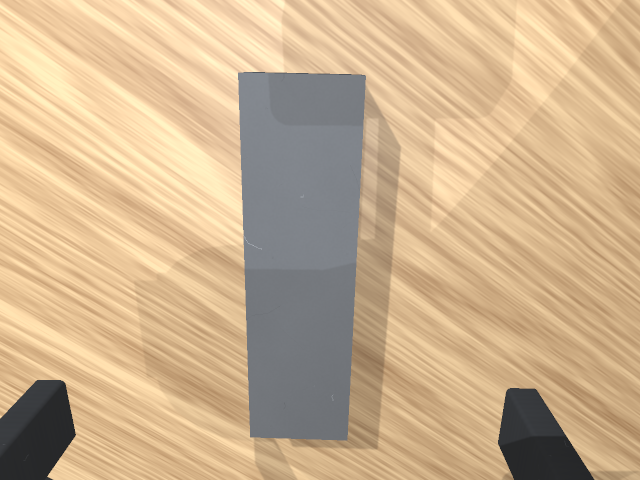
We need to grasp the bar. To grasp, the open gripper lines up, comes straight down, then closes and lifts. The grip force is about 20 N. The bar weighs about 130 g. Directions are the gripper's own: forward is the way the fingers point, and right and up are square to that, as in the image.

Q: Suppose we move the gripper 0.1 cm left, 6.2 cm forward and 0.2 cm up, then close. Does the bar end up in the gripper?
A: Yes.

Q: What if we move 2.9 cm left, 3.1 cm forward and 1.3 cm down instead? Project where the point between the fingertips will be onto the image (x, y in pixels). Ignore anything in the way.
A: [199, 379]

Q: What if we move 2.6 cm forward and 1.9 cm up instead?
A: [292, 292]

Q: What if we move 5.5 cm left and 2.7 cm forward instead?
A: [104, 347]

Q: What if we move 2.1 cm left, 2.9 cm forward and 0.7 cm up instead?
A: [222, 324]
